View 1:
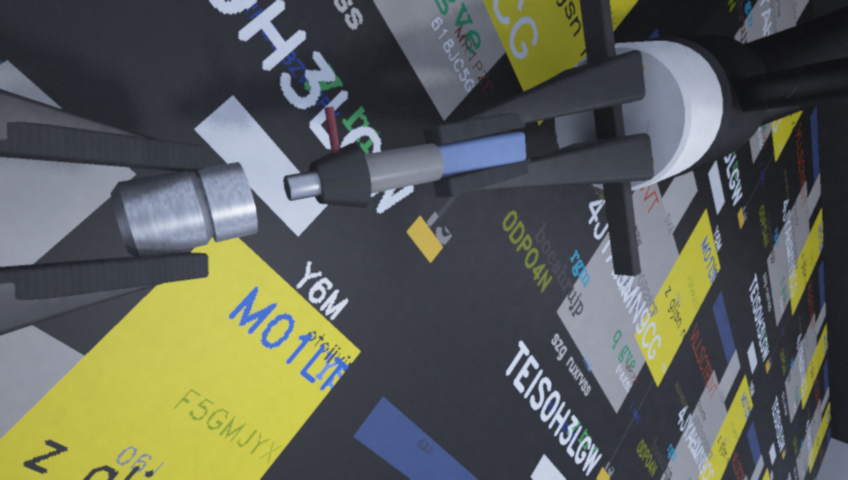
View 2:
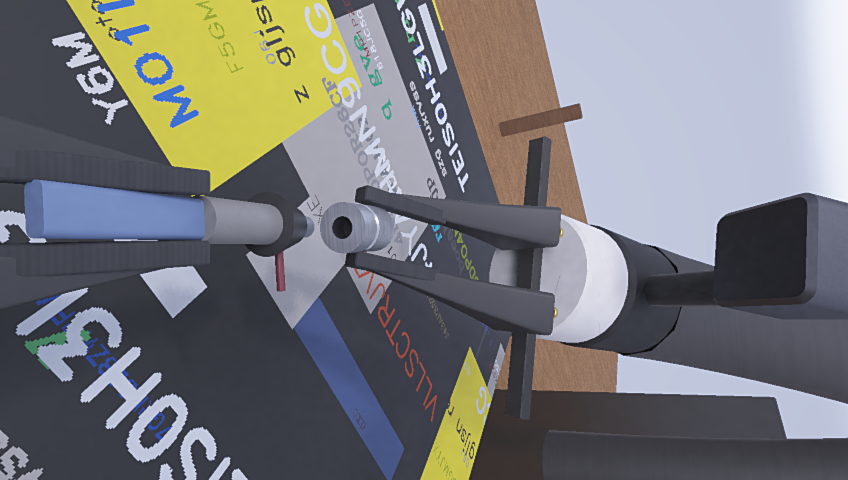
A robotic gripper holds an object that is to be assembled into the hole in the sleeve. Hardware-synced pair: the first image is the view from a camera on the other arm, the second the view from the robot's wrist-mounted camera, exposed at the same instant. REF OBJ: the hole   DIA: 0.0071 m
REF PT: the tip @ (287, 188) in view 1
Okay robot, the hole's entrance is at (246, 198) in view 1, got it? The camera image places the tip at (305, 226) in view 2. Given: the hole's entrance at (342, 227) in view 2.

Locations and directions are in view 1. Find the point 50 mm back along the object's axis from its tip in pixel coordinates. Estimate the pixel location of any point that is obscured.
(460, 157)
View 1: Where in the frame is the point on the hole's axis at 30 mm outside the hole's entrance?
(371, 172)
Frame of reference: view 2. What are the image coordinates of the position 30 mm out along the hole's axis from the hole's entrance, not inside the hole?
(283, 225)
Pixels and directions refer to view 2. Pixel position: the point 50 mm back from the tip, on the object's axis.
(161, 217)
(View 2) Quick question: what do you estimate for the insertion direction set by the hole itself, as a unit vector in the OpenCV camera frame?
[0.33, -0.01, 0.94]
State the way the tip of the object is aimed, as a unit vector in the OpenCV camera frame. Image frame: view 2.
[0.33, 0.01, 0.94]
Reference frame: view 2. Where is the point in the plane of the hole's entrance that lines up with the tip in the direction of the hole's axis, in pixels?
(324, 227)
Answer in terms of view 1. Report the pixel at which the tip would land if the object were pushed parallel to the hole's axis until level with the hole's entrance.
(241, 197)
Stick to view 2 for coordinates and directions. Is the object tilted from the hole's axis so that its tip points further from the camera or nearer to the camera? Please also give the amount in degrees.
0°
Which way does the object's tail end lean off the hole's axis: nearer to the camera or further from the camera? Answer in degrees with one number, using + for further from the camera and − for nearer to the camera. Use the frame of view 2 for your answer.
0
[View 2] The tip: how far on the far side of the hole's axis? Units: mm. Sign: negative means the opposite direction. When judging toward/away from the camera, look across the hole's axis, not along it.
6
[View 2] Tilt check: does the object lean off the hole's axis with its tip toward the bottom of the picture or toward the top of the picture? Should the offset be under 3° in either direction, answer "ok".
ok
